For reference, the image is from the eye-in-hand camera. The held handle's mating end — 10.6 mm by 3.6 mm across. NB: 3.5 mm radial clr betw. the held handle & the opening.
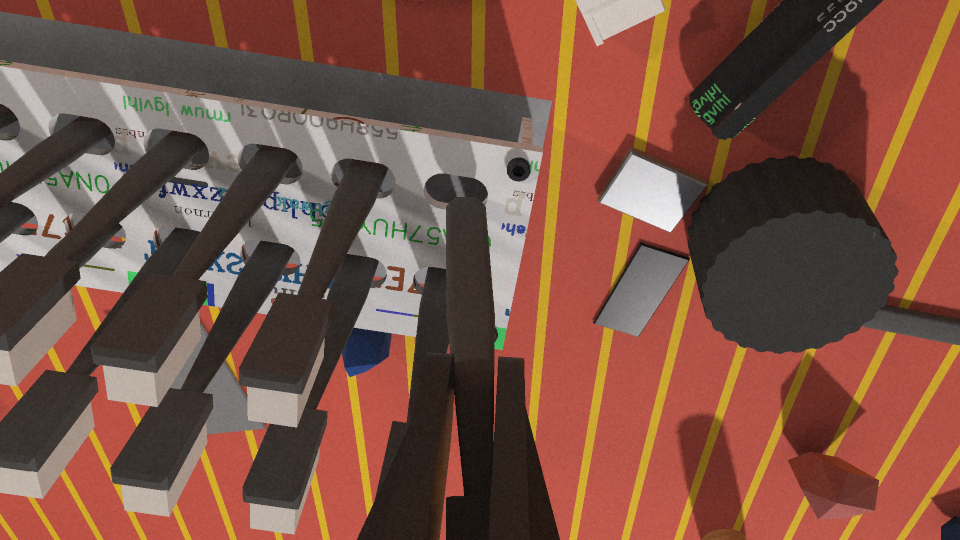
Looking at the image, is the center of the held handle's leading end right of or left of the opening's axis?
Right
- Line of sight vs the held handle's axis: 32°
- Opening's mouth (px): (455, 193)
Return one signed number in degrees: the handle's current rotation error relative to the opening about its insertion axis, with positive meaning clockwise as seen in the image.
-7
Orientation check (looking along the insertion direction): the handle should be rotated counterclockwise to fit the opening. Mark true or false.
False
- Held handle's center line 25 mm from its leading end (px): (468, 254)
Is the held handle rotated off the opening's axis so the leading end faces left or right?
Left
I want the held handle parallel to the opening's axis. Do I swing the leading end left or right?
Right
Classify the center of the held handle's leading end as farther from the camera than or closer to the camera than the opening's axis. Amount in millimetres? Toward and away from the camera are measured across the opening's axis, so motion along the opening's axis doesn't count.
0.3 mm farther
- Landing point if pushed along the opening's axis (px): (466, 196)
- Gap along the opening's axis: 2.5 mm
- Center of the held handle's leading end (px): (465, 200)
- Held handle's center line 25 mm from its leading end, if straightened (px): (458, 245)
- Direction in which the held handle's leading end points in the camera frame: [-0.04, -0.60, 0.80]
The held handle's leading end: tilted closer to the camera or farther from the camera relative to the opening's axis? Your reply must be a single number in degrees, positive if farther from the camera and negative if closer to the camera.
-5
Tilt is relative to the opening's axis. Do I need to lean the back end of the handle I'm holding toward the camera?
Yes.
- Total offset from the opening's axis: 3.0 mm
